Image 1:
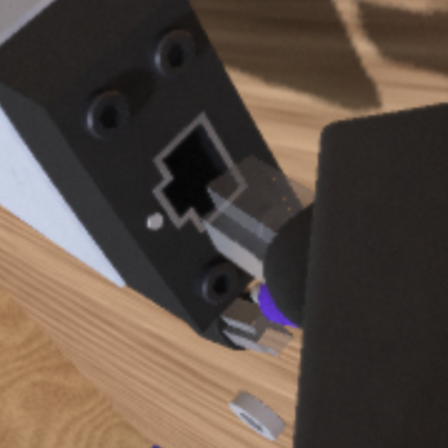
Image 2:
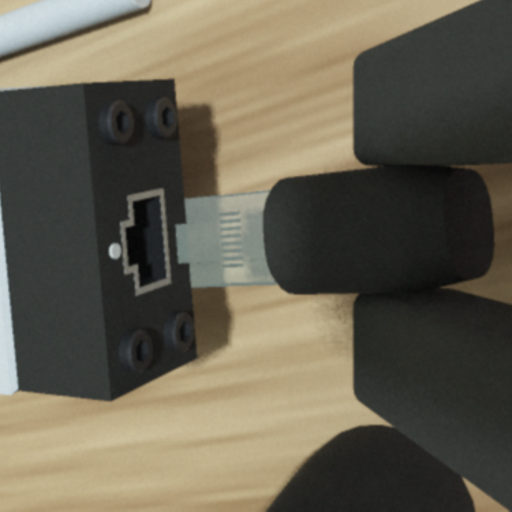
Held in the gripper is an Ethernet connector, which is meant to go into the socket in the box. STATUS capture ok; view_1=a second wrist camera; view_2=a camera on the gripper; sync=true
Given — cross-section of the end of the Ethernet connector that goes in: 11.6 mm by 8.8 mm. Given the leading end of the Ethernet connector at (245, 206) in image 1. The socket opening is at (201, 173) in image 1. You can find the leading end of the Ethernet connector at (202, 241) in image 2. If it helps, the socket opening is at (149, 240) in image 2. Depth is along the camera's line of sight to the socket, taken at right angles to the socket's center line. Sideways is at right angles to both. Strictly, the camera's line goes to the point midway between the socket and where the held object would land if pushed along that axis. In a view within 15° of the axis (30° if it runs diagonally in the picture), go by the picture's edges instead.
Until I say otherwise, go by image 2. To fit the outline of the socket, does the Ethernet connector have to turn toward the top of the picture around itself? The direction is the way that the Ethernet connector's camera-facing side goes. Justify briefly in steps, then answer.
Across its leading end, its midline runs from (199, 198) to (205, 285)
Matched to the socket, that would run from (196, 198) to (208, 284)
So it's rolled about 6° toward the top of the picture
Answer: no
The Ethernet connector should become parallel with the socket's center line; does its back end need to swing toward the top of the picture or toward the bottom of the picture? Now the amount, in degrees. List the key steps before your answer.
Leading end at (202, 241)
30 mm back along its center line: (405, 228)
If it were straight, that would be at (420, 243)
The difference has a component of 15.3 px toward the top of the picture
At about 8.65 px/mm, that's 15.3 / 8.65 = 1.8 mm
Its back end leans asin(1.8 / 30) = 3° that way, so its leading end points toward the bottom of the picture
Answer: down, 3°
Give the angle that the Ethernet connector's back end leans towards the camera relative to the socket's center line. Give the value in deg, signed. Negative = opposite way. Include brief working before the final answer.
Leading end at (202, 241)
30 mm back along its center line: (405, 228)
If it were straight, that would be at (420, 243)
The difference has a component of 12.7 px nearer to the camera
At about 2.96 px/mm, that's 12.7 / 2.96 = 4.3 mm
Its back end leans asin(4.3 / 30) = 8° that way, so its leading end points further from the camera
Answer: 8
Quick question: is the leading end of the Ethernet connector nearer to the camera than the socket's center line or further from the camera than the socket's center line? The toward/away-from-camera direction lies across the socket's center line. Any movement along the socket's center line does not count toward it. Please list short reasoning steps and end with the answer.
Image 2: leading end at (202, 241), socket at (149, 240)
Image 1: leading end at (245, 206), socket at (201, 173)
Let g be the gap along the axis, d the offset away from image 2's camera, and s the offset downward in image 2
s ≈ 0.1 mm
In image 2 it looks 7.0 mm out along the axis: 0.83 g + 0.56 d = 7.0
In image 1 it looks 1.3 mm across the axis (down is positive): -0.83 d + 0.56 s = 1.3
Solving: g = 9.4 mm, d = -1.5 mm
Answer: nearer
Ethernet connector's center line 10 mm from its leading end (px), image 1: (295, 238)
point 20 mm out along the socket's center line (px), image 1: (317, 228)
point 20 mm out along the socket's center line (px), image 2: (277, 241)
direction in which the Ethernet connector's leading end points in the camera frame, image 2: [-0.76, 0.09, 0.65]
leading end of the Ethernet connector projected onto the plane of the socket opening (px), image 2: (143, 241)
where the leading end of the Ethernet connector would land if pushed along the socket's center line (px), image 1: (193, 181)
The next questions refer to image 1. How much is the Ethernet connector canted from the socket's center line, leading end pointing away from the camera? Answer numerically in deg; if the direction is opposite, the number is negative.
7
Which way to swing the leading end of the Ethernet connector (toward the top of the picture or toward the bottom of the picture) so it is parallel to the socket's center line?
down
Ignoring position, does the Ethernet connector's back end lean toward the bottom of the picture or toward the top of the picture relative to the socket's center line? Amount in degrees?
down, 5°
